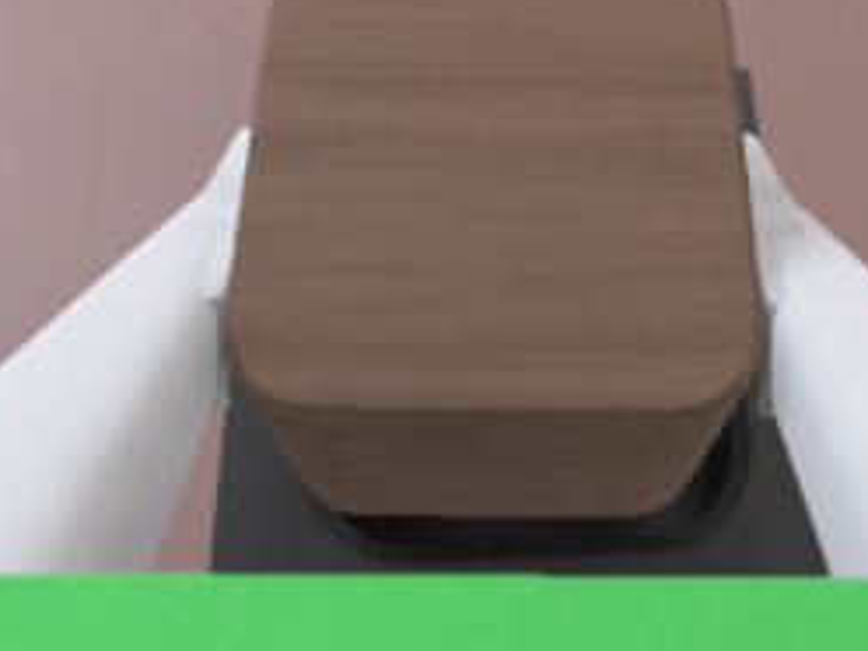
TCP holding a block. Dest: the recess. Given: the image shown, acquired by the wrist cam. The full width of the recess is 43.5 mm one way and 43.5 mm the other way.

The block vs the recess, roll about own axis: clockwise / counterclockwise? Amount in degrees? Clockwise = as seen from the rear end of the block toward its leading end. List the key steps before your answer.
Across its leading end, its midline runs from [315, 303] to [680, 305]
Matched to the recess, that would run from [314, 310] to [679, 298]
So it's rolled about 2° clockwise
So: clockwise, 2°

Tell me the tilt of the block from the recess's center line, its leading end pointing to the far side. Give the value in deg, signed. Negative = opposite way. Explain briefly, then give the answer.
Leading end at [498, 304]
30 mm back along its center line: [497, 198]
If it were straight, that would be at [499, 205]
The difference has a component of 6.8 px to the far side
At about 11.05 px/mm, that's 6.8 / 11.05 = 0.6 mm
Its rear end leans asin(0.6 / 30) = 1° that way, so its leading end points to the near side
So: -1

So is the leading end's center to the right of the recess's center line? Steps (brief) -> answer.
Leading end at [498, 304], recess at [523, 315]
Gap along the axis ≈ 4.4 mm
Pushed straight in, it lands at [497, 316]
Its miss has a component of 25.7 px left
Scale that way ≈ 9.03 px/mm
Offset = 25.7 / 9.03 = 2.8 mm
So: no
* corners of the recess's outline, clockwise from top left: [336, 135], [695, 126], [746, 529], [313, 546]
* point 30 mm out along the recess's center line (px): [530, 222]
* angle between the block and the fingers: 45°
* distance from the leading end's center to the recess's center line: 2.8 mm
